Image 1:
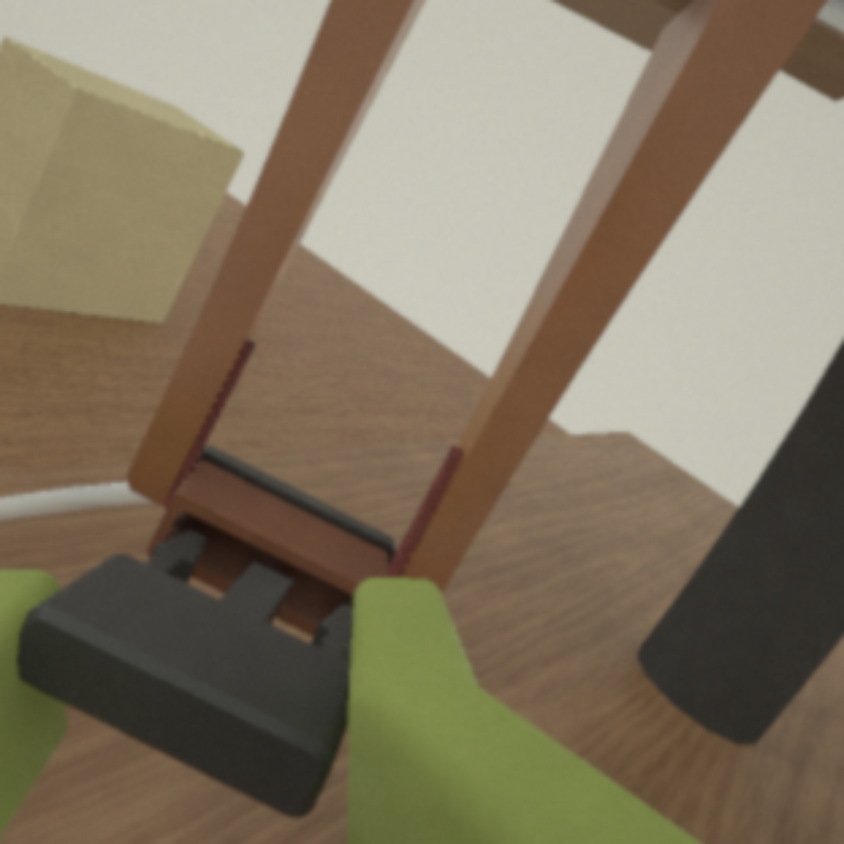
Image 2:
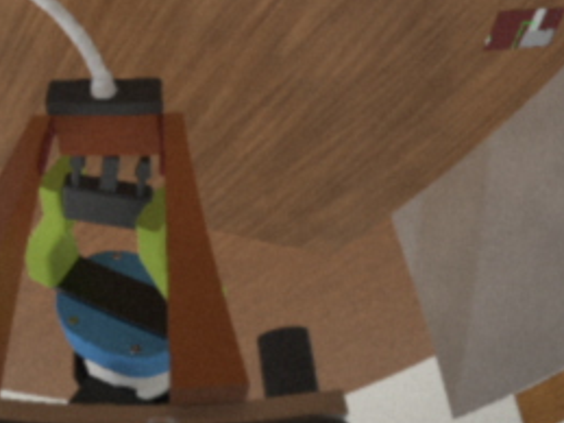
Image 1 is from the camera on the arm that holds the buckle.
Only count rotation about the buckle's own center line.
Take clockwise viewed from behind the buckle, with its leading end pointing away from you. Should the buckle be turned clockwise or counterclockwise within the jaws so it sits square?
counterclockwise
